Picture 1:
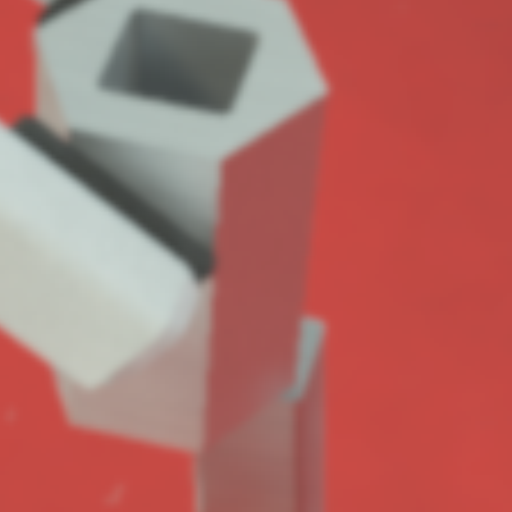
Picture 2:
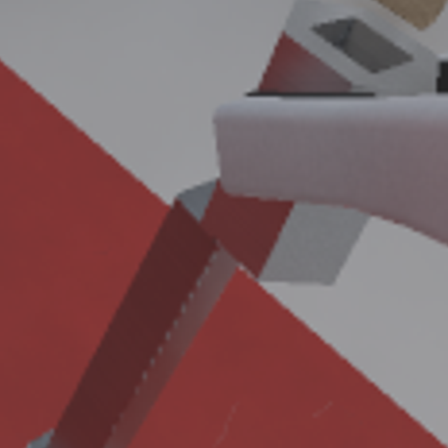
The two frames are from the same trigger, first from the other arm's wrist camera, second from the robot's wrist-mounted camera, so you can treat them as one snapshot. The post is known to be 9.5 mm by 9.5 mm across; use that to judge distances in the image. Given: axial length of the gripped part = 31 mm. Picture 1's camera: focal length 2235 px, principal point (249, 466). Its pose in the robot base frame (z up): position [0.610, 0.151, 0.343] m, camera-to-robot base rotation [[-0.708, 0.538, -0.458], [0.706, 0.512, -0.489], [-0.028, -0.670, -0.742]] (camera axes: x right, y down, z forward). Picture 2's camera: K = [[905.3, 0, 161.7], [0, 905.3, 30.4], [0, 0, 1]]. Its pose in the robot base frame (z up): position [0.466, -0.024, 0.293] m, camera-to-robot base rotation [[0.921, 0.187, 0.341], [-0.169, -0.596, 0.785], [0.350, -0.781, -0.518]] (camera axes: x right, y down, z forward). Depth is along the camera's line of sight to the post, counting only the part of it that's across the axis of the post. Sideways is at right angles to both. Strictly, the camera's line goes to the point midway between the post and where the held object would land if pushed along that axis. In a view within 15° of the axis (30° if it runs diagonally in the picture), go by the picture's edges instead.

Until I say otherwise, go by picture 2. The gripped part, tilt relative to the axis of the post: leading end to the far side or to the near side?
Near side
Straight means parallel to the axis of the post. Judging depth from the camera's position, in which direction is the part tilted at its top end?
Away from the camera's position
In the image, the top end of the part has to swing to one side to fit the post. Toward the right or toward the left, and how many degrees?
Toward the right, 5°
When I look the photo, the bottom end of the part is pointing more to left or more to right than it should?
right
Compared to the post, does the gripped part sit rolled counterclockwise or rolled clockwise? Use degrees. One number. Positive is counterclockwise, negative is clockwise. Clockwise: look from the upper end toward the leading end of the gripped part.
0
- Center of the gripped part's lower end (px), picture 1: (167, 358)
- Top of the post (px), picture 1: (256, 351)
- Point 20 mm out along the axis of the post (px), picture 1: (249, 165)
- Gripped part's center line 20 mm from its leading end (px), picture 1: (175, 174)
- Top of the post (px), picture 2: (220, 209)
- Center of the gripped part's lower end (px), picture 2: (272, 231)
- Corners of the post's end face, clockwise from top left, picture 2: (174, 194), (220, 176), (265, 224), (220, 245)
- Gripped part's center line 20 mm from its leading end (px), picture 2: (328, 115)
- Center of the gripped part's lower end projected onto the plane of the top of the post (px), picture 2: (268, 237)
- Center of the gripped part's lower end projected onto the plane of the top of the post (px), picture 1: (168, 367)
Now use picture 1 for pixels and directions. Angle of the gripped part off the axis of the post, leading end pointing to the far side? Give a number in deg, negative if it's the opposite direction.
1
